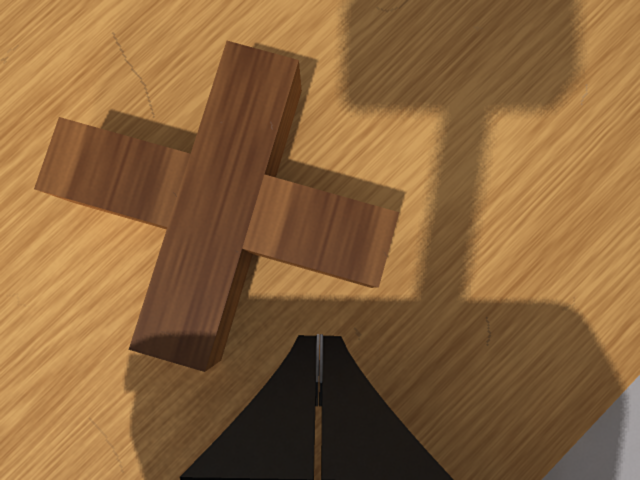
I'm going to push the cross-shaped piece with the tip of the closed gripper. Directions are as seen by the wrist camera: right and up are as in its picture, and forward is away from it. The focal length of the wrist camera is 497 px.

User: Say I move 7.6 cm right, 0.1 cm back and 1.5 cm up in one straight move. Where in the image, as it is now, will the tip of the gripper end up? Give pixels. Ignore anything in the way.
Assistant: [604, 289]

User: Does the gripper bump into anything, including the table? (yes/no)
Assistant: no
